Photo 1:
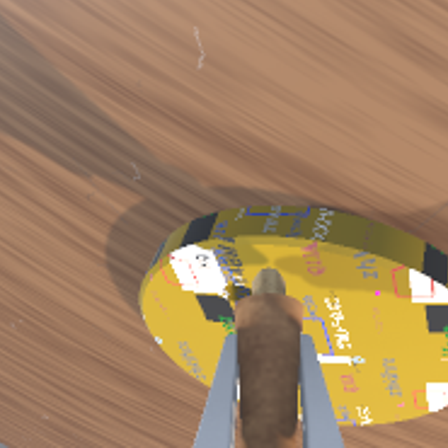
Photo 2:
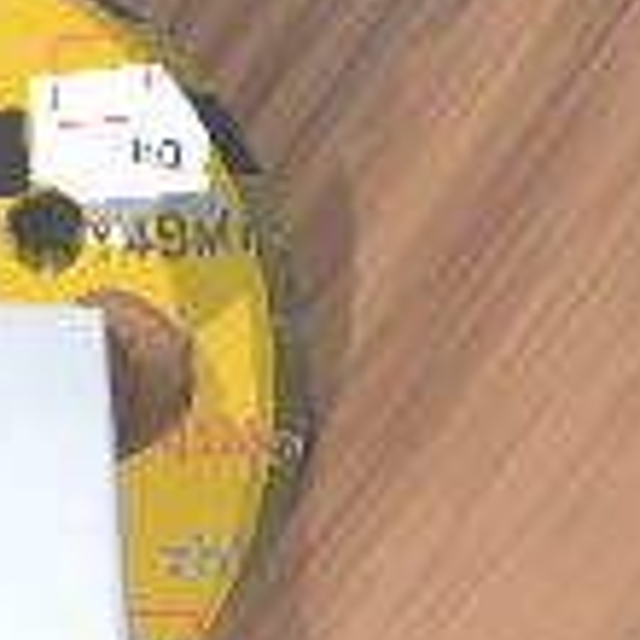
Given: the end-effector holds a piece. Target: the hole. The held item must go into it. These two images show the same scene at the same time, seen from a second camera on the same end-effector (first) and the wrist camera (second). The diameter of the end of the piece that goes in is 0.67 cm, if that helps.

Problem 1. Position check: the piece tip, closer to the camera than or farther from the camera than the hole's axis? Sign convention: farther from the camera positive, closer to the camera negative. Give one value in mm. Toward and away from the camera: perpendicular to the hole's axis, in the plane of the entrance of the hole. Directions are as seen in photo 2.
-11.9
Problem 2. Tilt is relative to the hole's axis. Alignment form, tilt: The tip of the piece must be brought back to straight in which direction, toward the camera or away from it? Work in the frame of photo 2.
The tip must be brought back 10° away from the camera.
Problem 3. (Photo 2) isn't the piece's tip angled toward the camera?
yes
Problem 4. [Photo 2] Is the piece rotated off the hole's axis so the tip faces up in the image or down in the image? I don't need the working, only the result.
up
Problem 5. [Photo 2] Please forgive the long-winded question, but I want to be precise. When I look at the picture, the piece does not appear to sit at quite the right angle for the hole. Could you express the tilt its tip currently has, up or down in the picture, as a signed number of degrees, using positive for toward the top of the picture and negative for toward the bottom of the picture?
+11°
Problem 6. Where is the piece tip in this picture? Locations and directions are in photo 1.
[268, 273]
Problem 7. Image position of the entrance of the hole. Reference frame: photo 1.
[239, 295]
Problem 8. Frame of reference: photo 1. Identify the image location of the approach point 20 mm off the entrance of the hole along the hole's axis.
[213, 369]
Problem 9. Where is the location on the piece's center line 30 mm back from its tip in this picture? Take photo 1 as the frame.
[268, 408]
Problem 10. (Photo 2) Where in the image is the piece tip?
[173, 337]
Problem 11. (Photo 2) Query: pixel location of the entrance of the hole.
[45, 229]
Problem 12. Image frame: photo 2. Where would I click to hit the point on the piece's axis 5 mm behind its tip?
[143, 355]
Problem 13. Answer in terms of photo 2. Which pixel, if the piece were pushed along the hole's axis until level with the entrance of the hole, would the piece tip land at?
[185, 335]
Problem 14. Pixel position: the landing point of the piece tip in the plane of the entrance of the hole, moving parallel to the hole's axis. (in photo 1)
[271, 263]
